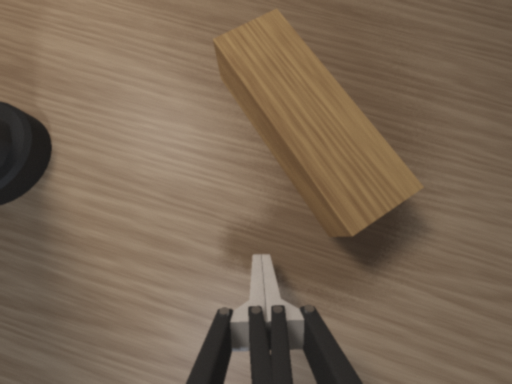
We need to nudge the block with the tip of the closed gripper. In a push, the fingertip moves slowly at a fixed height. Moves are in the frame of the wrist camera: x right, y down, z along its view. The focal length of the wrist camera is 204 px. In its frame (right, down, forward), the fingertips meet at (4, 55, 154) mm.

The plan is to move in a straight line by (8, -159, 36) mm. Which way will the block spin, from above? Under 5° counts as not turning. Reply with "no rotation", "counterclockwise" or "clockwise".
clockwise

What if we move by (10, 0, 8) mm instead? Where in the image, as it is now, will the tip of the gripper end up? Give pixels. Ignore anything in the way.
(274, 260)

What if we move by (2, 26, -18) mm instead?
(265, 312)

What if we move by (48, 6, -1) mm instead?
(325, 272)

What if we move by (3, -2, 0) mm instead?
(265, 261)
